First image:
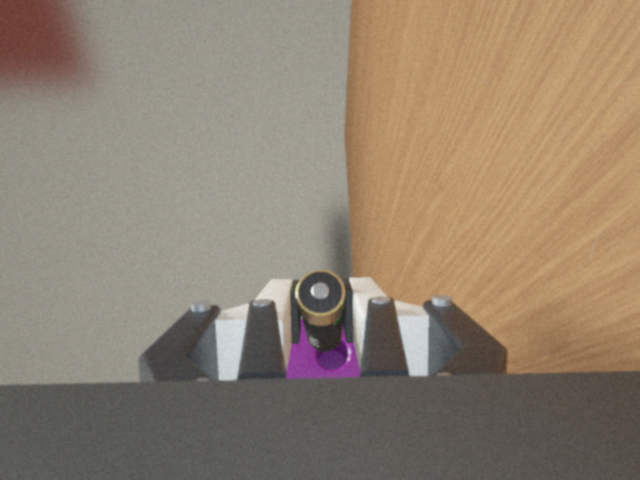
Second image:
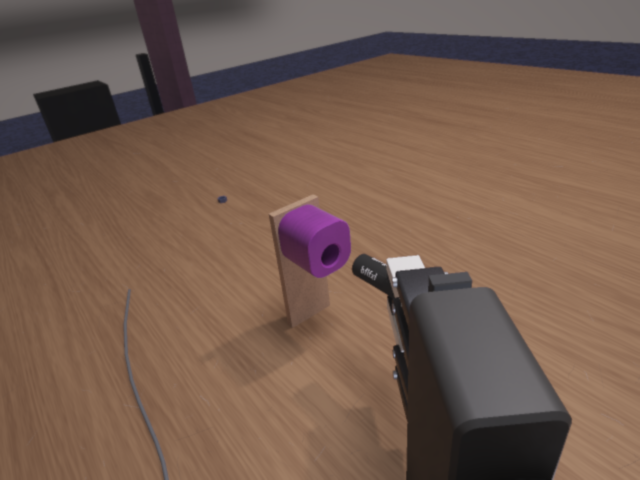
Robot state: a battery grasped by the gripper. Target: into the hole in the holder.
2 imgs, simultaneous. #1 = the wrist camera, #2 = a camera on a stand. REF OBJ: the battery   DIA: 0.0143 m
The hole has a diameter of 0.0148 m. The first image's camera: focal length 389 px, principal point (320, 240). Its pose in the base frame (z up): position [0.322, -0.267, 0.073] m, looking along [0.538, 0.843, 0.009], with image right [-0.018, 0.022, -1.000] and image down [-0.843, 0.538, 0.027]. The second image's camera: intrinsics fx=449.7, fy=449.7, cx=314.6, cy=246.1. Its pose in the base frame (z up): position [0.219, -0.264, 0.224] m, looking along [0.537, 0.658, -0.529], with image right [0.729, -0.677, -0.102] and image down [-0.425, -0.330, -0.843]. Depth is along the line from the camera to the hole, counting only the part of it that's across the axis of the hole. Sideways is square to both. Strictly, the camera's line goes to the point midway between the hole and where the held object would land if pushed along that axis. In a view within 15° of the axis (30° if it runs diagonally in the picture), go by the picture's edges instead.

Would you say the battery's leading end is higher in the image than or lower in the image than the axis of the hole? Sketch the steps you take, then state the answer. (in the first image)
Leading end at (324, 334), hole at (332, 352)
Gap along the axis ≈ 23.9 mm
Pushed straight in, it lands at (324, 347)
Its miss has a component of 5.4 px up in the image
Scale that way ≈ 2.22 px/mm
Offset = 5.4 / 2.22 = 2.4 mm
Answer: Higher
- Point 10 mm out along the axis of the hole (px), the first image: (332, 347)
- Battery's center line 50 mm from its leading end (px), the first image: (320, 291)
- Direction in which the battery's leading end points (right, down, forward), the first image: [0.03, 0.46, 0.89]
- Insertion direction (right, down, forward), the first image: [0.02, 0.47, 0.88]
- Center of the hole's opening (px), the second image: (331, 255)
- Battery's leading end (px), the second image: (360, 264)
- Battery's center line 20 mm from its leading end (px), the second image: (384, 278)
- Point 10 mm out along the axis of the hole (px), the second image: (341, 261)
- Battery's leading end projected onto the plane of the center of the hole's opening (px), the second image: (333, 249)
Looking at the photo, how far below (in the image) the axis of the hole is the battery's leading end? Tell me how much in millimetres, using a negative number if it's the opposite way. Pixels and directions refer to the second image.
-4.1
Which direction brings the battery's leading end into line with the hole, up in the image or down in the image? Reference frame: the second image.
Down
